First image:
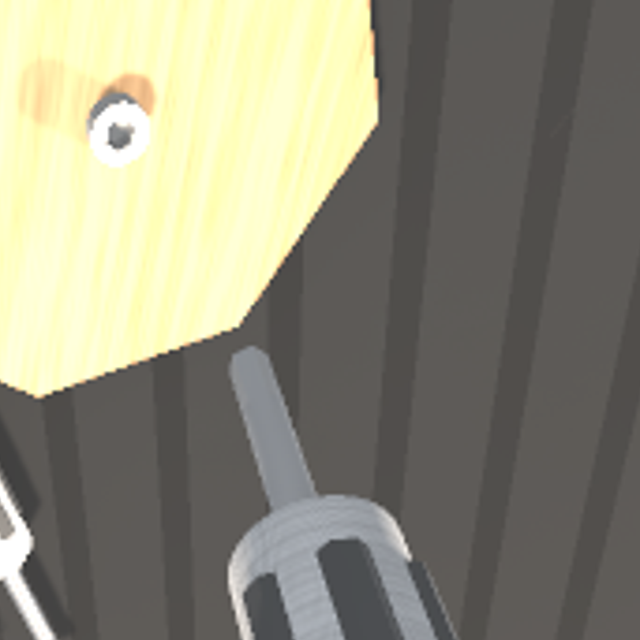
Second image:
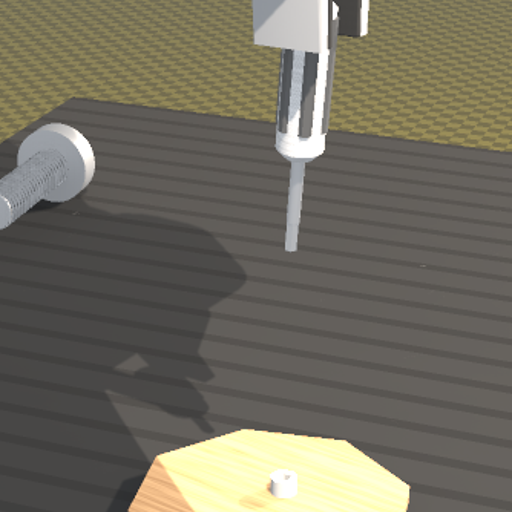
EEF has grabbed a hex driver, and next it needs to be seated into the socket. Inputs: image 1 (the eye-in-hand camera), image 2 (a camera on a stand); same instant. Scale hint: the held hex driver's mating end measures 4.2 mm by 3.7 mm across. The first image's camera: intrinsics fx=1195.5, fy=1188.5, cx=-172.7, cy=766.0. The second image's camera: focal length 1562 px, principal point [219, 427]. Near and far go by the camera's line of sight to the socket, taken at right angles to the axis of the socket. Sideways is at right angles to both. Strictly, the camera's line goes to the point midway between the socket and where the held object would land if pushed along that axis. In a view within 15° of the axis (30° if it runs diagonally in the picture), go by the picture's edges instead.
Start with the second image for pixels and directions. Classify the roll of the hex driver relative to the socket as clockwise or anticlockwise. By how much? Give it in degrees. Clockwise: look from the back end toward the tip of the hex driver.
Can't tell exactly from this view: somewhere between 4° clockwise and 27° anticlockwise. I'd look again from closer, or from another side.
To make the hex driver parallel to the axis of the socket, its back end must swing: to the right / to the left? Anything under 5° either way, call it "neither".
neither
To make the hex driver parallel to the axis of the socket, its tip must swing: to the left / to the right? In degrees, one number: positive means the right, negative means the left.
3
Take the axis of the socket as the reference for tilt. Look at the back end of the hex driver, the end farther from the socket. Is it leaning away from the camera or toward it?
Toward it
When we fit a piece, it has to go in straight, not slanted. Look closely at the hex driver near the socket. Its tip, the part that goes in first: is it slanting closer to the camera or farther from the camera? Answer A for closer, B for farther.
B
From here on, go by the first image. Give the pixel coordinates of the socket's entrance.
[120, 134]
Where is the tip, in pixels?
[247, 361]
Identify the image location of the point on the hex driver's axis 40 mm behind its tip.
[324, 597]
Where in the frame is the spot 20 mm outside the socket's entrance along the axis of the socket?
[142, 174]
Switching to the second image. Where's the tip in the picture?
[290, 249]
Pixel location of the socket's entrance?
[284, 476]
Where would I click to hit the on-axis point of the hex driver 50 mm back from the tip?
[303, 102]
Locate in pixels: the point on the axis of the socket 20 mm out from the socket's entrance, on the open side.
[285, 426]
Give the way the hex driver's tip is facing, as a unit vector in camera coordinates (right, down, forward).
[-0.05, 0.82, 0.56]
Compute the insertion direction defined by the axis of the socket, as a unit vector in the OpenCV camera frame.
[-0.01, 0.87, 0.49]
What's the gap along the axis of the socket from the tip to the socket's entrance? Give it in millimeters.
84.8 mm
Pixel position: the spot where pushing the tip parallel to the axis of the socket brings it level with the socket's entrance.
[283, 476]
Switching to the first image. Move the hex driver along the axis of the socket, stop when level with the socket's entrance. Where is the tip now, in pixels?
[120, 133]
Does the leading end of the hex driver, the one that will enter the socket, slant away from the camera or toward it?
toward
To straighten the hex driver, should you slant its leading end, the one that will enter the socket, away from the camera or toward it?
away
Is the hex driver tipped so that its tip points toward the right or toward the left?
Its tip points toward the right.
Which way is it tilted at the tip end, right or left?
right
